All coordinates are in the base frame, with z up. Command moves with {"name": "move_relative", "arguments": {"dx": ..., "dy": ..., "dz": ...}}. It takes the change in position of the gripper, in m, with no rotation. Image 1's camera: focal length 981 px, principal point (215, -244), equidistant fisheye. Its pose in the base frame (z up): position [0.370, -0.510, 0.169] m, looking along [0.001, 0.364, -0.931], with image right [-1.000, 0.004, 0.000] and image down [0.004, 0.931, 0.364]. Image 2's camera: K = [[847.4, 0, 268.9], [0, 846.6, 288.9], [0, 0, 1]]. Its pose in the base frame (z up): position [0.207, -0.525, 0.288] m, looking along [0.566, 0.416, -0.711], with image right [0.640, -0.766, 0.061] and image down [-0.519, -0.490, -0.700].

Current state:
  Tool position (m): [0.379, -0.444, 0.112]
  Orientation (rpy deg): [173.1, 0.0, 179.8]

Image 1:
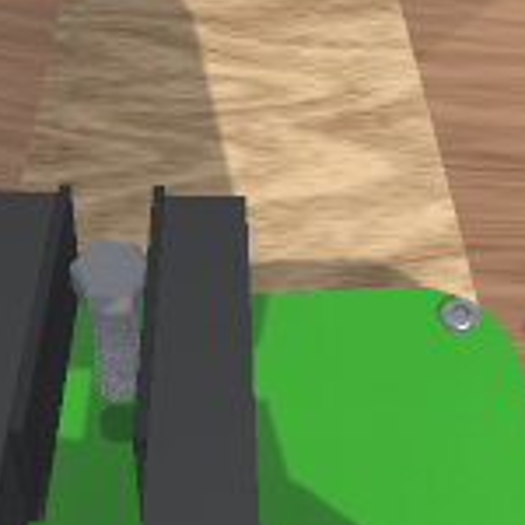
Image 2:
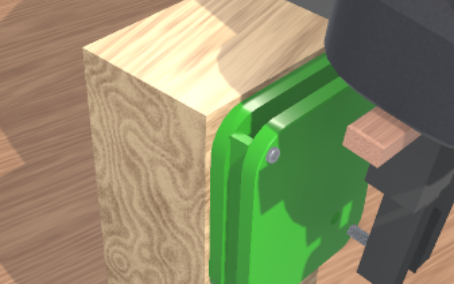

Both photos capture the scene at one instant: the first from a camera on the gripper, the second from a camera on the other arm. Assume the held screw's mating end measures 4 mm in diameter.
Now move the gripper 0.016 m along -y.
{"name": "move_relative", "arguments": {"dx": 0.000, "dy": -0.016, "dz": 0.000}}
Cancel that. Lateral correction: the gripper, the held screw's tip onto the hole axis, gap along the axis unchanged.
{"name": "move_relative", "arguments": {"dx": 0.000, "dy": 0.000, "dz": 0.001}}
